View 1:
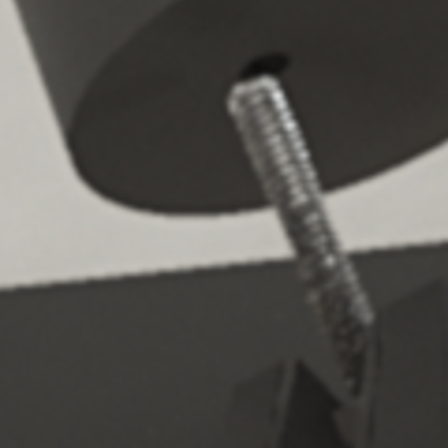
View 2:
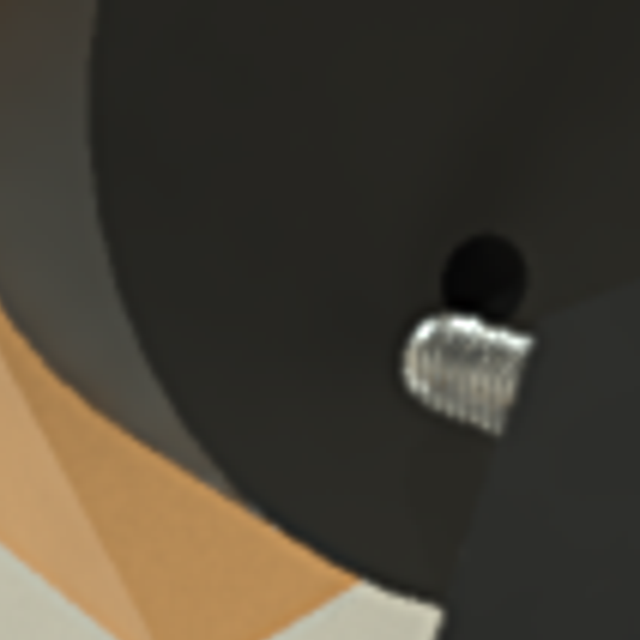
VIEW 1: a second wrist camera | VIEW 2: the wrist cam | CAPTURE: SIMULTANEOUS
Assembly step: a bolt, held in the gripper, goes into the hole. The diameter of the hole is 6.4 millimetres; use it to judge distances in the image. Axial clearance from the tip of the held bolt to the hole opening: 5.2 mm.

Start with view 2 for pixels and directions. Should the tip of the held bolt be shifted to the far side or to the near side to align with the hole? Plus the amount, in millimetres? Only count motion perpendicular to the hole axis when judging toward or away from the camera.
Far side, 3 mm
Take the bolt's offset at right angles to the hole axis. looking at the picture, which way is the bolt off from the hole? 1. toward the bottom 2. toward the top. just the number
1
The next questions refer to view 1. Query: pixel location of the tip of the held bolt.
(251, 91)
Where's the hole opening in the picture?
(264, 68)
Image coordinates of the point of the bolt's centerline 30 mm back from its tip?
(350, 330)
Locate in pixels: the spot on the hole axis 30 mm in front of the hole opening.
(353, 293)
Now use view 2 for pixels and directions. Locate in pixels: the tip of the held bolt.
(444, 361)
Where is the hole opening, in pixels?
(484, 281)
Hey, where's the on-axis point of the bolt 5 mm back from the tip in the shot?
(485, 375)
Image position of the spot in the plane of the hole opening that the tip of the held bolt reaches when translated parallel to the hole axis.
(407, 344)
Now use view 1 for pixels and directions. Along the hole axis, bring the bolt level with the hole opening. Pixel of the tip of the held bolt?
(236, 51)
